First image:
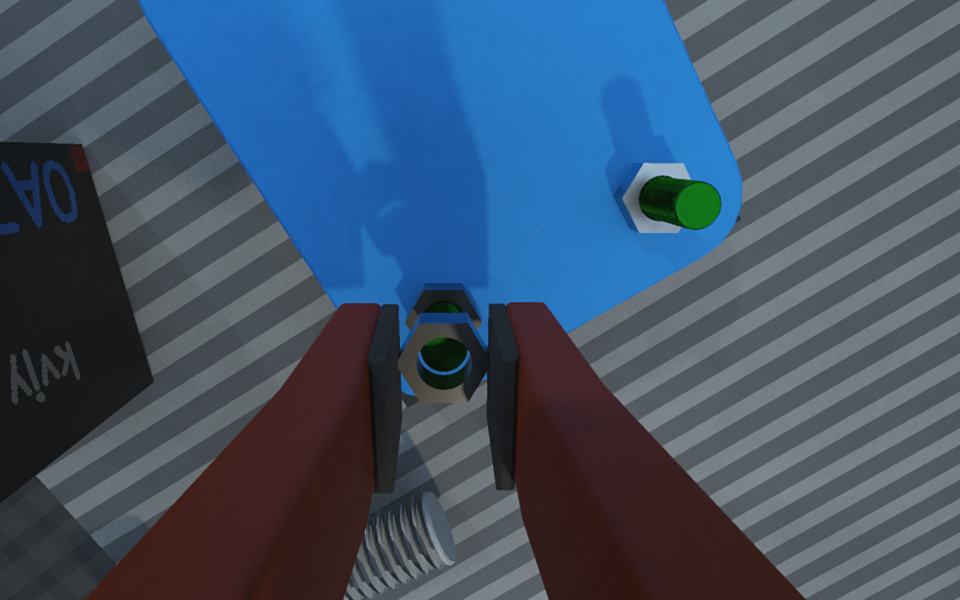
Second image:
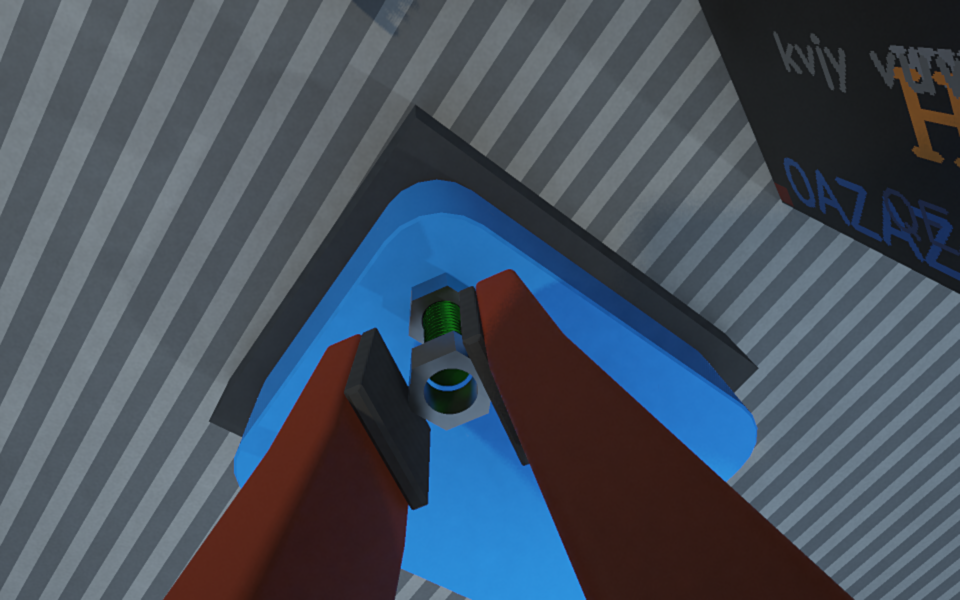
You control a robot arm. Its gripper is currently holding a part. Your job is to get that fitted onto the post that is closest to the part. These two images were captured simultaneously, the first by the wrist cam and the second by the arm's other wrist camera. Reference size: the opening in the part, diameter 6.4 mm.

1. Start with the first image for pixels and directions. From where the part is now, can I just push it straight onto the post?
Yes. It's lined up and straight, so slide it straight on.
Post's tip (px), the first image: (443, 350)
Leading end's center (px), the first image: (444, 350)
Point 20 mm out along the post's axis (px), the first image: (444, 417)
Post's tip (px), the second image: (448, 367)
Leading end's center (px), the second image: (448, 368)
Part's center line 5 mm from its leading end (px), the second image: (451, 391)
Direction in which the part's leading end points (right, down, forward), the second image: [-0.10, -0.42, 0.90]
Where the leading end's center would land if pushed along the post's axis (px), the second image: (448, 368)
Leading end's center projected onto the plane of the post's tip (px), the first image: (444, 349)
